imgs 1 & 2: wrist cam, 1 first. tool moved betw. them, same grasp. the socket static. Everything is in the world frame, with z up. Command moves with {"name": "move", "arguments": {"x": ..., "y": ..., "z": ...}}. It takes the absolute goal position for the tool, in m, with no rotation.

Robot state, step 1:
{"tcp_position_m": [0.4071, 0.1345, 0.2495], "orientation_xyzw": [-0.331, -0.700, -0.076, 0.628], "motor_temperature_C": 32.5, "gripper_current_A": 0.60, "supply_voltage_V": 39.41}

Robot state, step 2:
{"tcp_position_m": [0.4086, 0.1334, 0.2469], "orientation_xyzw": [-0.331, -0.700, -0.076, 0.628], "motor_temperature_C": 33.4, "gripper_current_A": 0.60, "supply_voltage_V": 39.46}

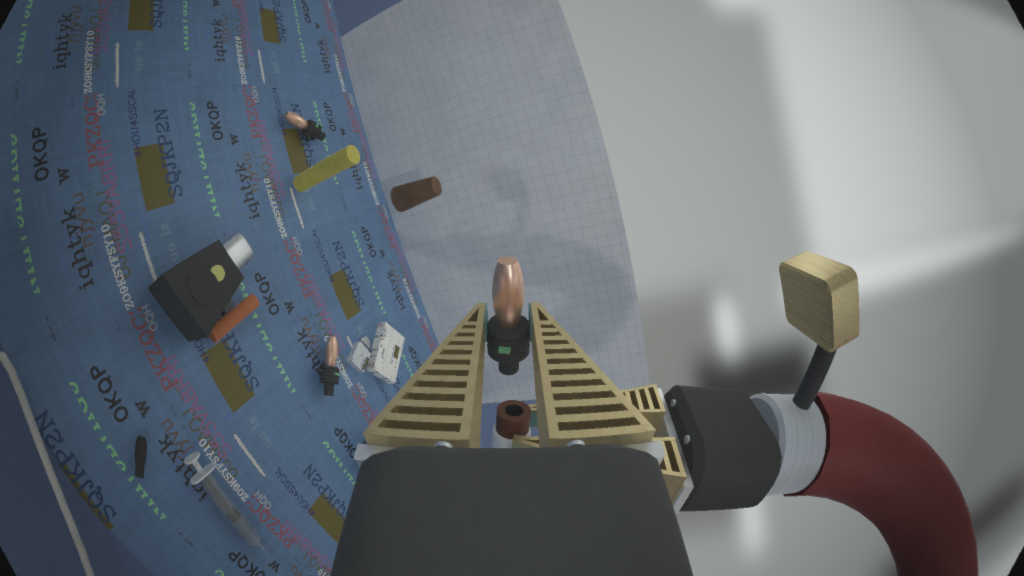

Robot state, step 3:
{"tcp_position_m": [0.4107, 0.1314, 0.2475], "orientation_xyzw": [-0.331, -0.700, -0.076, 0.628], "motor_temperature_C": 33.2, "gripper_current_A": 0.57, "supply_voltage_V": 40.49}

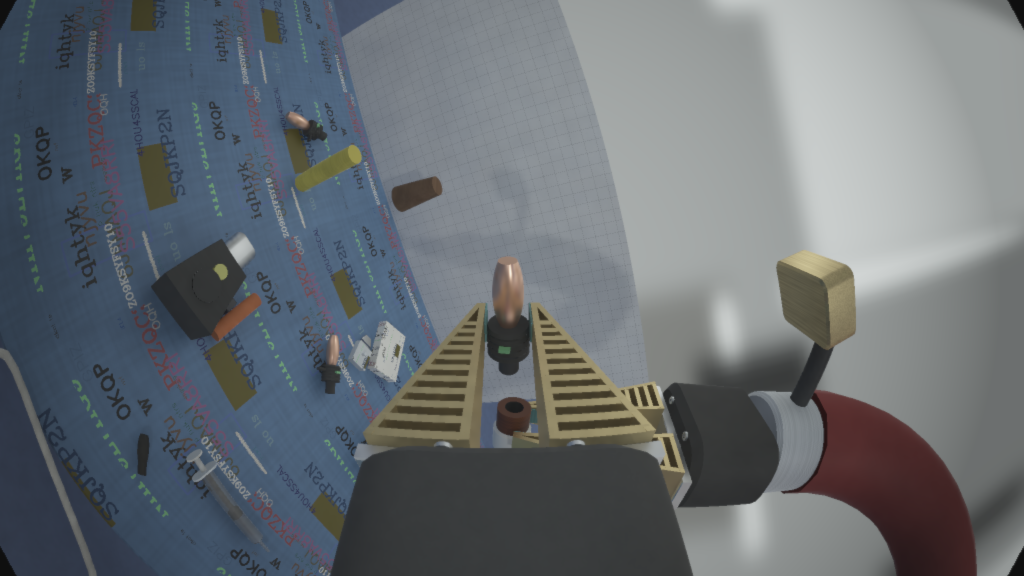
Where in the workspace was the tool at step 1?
[0.4071, 0.1345, 0.2495]
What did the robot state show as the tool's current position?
[0.4107, 0.1314, 0.2475]
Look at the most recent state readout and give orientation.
[-0.331, -0.700, -0.076, 0.628]
